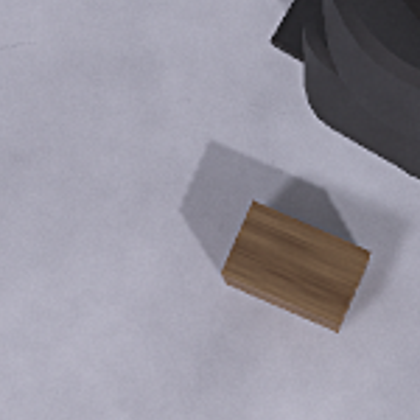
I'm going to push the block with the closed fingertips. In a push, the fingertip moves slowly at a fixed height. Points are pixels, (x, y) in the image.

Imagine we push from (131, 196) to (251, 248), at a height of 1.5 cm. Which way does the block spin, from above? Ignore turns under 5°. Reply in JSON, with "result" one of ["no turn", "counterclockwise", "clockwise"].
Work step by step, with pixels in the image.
In the image, it goes mostly right.
The center of mass is at (296, 268).
The push's line passes through the center of mass.
Pushing right, through the center of mass, slides it with almost no turn.
Answer: {"result": "no turn"}
